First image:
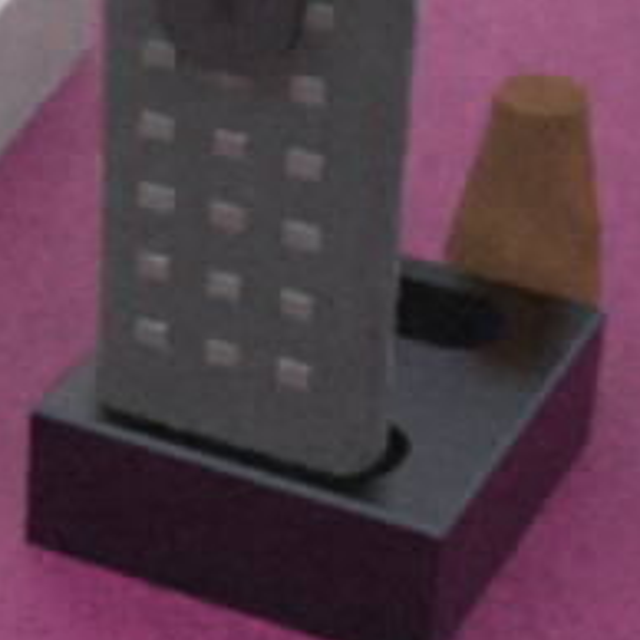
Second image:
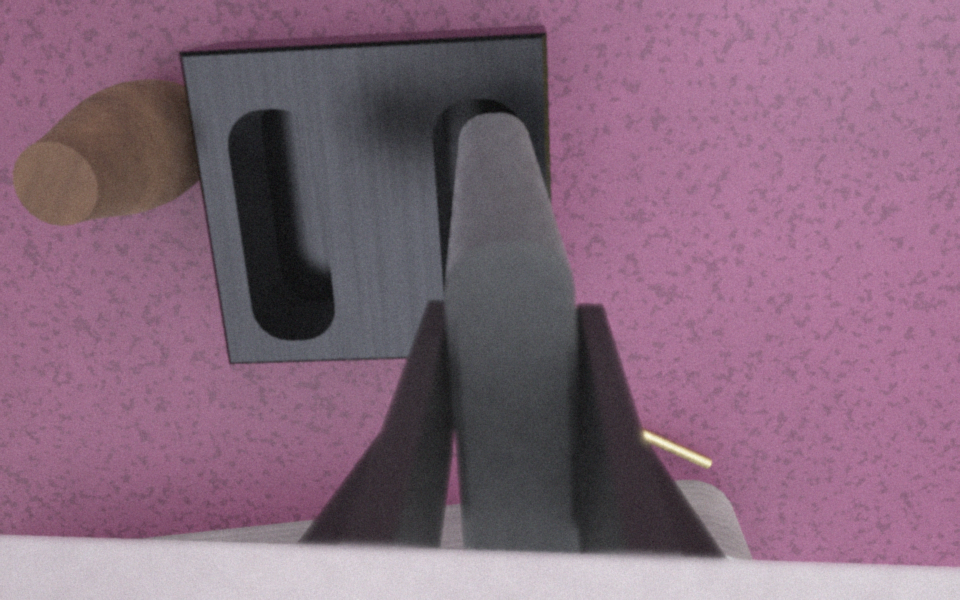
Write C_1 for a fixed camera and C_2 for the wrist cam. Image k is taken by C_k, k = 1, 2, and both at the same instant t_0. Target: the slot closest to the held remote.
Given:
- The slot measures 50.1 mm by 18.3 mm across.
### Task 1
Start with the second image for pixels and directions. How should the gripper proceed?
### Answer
Tilt the held remote's rear end 3° left, pivoting on its tip. Shift the held remote 3 mm left. Then slide it straight in.
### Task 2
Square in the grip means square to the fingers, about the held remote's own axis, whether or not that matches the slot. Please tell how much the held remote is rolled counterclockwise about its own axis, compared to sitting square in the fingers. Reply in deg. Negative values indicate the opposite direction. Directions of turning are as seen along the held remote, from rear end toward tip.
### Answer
4
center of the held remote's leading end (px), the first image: [238, 421]
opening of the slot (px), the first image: [250, 415]
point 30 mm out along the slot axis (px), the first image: [263, 246]
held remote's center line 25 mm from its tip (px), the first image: [244, 284]
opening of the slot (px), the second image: [482, 222]
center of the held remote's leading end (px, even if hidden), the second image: [498, 224]
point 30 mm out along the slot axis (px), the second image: [475, 267]
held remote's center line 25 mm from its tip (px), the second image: [501, 262]
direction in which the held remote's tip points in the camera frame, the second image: [-0.01, -0.34, 0.94]
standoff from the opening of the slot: 1 mm
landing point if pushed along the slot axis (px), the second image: [498, 224]
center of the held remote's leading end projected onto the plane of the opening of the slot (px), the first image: [238, 424]
